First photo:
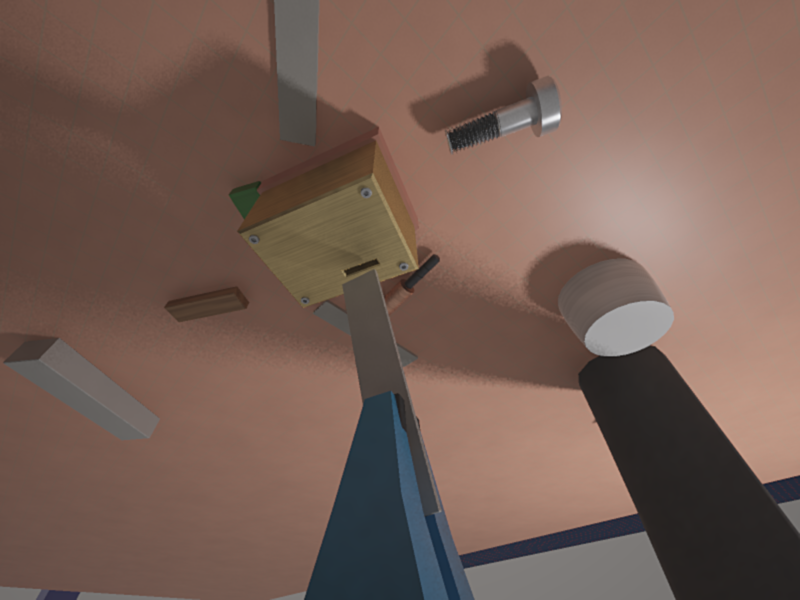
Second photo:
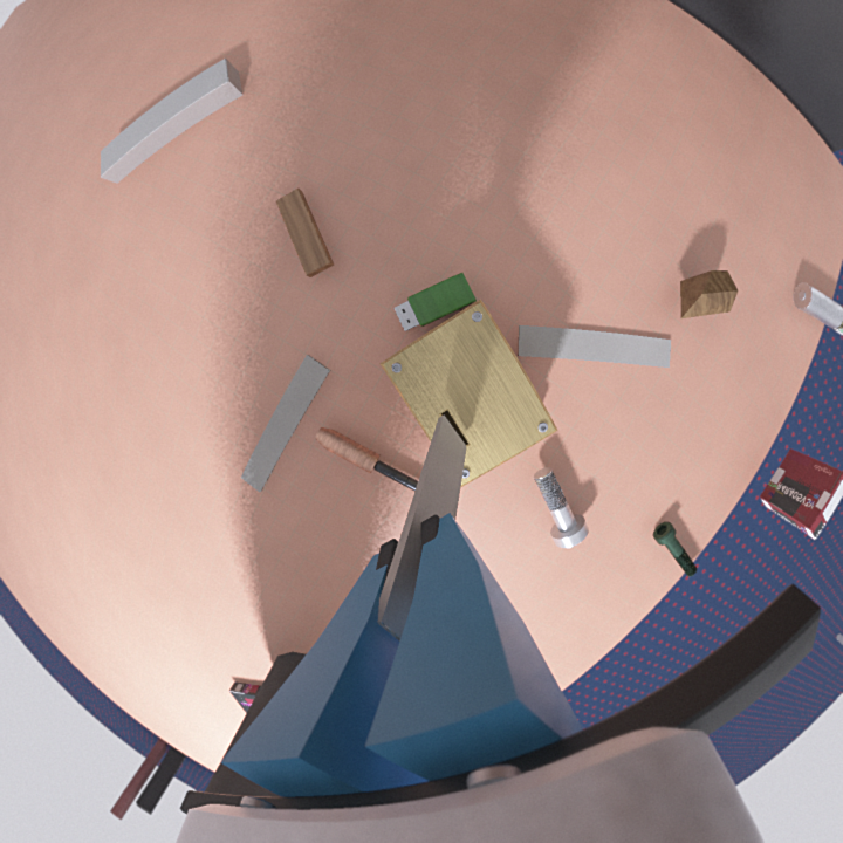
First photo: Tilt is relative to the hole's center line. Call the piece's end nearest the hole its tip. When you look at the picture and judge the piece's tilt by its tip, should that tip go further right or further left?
The tip should go further right.
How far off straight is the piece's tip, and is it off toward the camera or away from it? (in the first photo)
5°, toward the camera
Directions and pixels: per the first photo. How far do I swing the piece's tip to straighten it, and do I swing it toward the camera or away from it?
5°, away from the camera
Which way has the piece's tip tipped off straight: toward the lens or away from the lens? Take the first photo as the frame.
Toward the lens, by 5°.
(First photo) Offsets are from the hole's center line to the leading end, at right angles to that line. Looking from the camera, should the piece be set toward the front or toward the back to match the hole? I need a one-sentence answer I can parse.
It should be set toward the front.
